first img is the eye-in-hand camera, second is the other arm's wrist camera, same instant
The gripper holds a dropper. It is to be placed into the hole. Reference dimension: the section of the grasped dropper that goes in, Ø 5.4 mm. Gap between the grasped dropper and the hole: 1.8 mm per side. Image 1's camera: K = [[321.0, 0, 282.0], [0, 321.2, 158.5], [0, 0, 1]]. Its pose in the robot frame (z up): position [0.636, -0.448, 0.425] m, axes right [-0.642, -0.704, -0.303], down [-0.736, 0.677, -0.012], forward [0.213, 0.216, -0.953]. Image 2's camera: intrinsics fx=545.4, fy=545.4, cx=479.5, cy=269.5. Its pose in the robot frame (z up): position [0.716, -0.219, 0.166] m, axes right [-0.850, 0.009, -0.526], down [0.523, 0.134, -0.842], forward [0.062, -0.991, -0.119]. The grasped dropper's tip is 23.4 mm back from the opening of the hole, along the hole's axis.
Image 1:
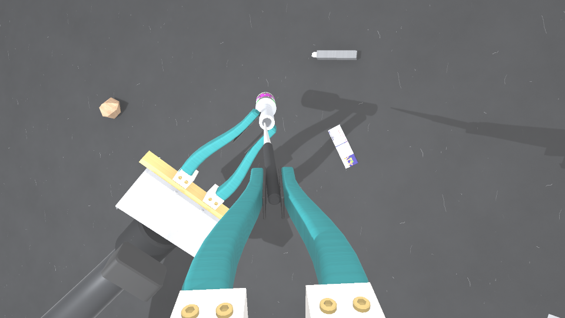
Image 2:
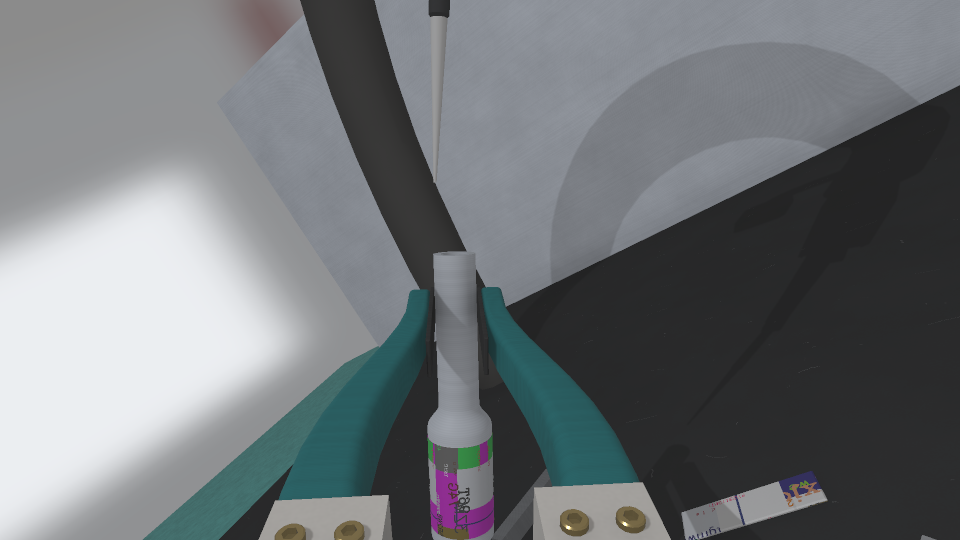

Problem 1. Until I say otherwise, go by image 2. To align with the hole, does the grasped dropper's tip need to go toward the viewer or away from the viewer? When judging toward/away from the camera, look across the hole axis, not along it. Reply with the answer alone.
toward

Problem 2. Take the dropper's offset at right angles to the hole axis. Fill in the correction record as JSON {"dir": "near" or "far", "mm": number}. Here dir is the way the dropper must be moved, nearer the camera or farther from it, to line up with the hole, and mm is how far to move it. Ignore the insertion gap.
{"dir": "near", "mm": 3.0}

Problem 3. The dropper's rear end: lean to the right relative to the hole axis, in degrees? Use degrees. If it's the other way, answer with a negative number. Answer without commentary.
3.5

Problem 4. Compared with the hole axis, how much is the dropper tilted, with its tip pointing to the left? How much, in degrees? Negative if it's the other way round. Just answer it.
3.5

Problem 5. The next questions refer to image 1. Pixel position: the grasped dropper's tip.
(264, 123)

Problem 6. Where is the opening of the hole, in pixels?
(266, 122)

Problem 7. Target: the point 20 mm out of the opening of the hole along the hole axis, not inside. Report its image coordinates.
(267, 128)

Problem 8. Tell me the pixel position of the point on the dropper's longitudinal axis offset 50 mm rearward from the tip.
(267, 145)

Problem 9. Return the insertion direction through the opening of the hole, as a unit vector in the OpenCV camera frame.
[-0.06, -0.36, 0.93]

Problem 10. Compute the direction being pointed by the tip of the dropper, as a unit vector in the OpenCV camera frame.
[-0.09, -0.42, 0.90]

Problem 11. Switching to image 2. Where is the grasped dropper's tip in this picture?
(434, 182)

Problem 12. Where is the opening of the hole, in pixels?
(454, 253)

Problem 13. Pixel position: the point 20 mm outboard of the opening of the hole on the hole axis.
(452, 192)

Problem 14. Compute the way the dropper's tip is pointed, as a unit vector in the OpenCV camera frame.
[-0.04, 0.99, 0.16]

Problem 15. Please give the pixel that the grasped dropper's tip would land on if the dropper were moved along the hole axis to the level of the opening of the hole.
(437, 253)

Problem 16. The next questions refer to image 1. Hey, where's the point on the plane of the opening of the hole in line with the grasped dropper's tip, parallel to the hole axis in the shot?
(264, 116)

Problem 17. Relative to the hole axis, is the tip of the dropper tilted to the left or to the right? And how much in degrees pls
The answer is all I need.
left, 1.6°

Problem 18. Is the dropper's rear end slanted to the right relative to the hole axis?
yes

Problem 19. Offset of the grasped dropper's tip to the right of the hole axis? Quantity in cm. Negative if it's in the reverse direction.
-0.22

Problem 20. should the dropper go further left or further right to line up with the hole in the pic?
further right
